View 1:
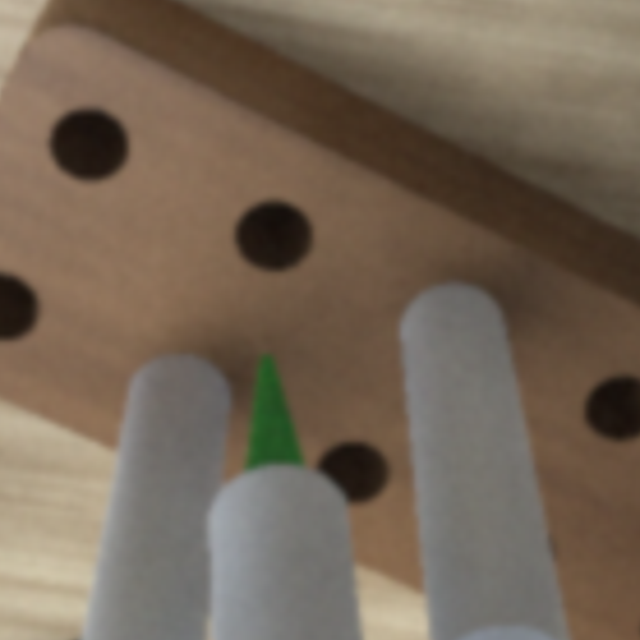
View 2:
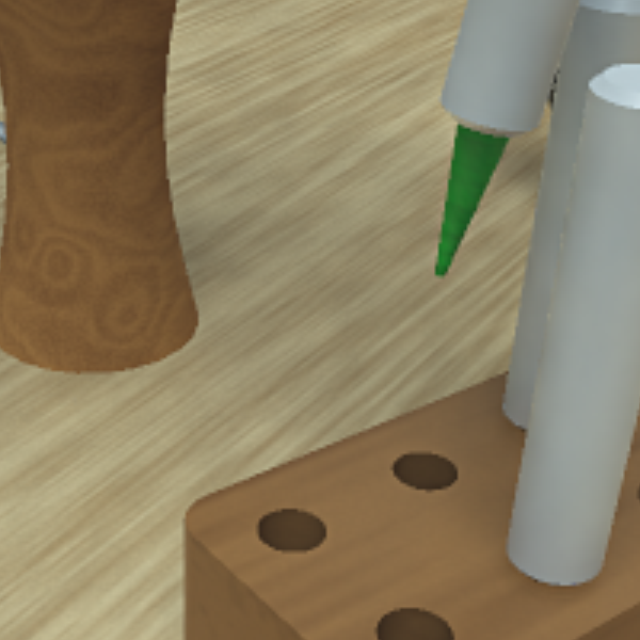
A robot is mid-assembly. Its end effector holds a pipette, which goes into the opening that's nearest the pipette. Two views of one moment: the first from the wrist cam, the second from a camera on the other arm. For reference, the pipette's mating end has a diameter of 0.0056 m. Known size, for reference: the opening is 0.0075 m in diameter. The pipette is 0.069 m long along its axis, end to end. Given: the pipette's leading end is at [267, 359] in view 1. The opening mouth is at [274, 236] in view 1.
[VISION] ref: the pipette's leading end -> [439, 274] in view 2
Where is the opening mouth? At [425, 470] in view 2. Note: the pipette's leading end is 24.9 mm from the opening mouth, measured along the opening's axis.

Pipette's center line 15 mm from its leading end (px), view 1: [276, 487]
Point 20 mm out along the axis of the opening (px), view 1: [268, 341]
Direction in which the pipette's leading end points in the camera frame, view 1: [-0.06, -0.50, 0.86]
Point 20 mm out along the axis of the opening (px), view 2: [445, 318]
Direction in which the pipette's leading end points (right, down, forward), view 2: [-0.18, 0.82, 0.54]
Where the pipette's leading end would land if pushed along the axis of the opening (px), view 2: [415, 468]
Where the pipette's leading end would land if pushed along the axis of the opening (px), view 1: [274, 225]
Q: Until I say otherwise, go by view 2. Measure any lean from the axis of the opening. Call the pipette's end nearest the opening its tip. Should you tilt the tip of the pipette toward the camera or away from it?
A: away
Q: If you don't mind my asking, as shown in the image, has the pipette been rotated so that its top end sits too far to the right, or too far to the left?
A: Its top end sits 9° too far to the right.
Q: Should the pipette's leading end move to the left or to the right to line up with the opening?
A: Right
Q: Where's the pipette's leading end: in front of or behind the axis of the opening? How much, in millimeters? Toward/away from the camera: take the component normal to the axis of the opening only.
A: 0.3 mm behind
